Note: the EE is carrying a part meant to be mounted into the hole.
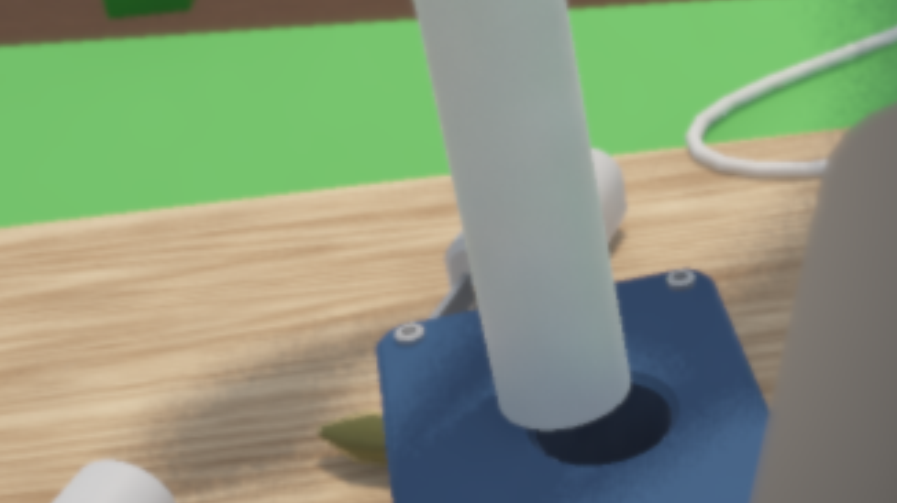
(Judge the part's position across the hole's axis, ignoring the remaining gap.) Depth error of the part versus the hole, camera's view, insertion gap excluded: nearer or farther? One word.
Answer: farther
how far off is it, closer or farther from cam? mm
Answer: farther, 6.5 mm
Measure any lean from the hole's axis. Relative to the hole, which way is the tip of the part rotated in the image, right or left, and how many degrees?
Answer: Right, 2 degrees
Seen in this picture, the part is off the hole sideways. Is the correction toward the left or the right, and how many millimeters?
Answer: Toward the right, 4.9 mm
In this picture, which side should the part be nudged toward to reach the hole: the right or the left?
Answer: It should be nudged toward the right.
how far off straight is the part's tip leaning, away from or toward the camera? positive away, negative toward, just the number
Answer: -4°
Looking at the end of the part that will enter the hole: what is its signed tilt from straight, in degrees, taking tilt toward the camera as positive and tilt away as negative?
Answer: 4°
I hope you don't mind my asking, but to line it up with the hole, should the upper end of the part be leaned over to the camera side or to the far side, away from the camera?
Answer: Camera side
